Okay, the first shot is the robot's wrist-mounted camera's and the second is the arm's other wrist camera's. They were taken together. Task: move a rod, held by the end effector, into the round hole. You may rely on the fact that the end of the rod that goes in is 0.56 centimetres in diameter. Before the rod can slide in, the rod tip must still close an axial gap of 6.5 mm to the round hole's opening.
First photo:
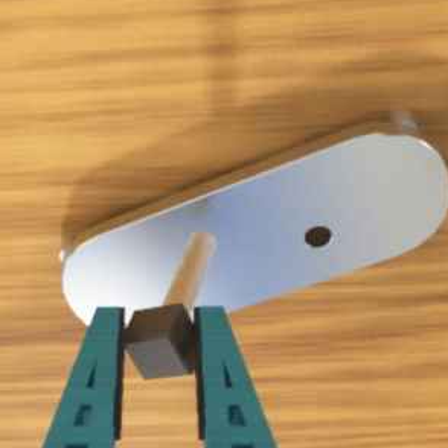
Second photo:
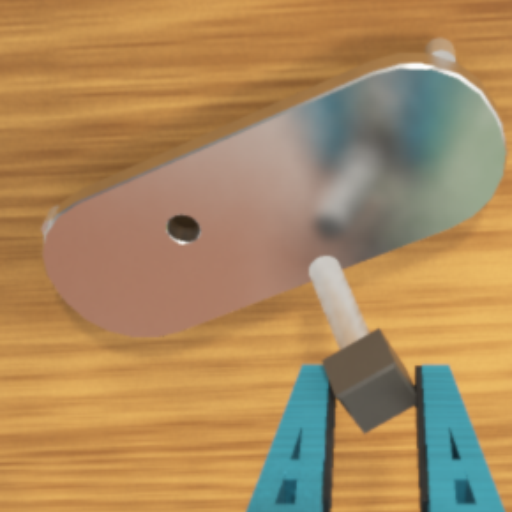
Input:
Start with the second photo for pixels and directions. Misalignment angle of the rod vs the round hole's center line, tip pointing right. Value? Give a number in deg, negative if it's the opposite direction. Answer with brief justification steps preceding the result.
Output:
Tip at (324, 269)
30 mm back along its center line: (371, 381)
If it were straight, that would be at (316, 388)
The difference has a component of 53.1 px right
At about 6.54 px/mm, that's 53.1 / 6.54 = 8.1 mm
Its rear end leans asin(8.1 / 30) = 16° that way, so its tip points left
Final answer: -16
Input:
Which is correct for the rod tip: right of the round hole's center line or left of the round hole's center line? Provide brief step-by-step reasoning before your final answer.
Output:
Tip at (324, 269), round hole at (183, 229)
Gap along the axis ≈ 6.5 mm
Pushed straight in, it lands at (325, 247)
Its miss has a component of 143.4 px right
Scale that way ≈ 5.64 px/mm
Offset = 143.4 / 5.64 = 25.4 mm
Final answer: right
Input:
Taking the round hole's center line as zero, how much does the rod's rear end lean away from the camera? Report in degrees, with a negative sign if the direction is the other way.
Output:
-4
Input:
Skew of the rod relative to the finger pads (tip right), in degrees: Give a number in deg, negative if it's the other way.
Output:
-16
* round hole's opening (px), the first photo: (318, 237)
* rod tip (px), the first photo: (203, 241)
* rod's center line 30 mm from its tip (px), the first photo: (162, 341)
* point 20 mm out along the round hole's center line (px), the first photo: (332, 299)
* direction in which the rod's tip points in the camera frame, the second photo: [-0.28, -0.60, 0.75]
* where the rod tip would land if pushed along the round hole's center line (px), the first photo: (202, 222)
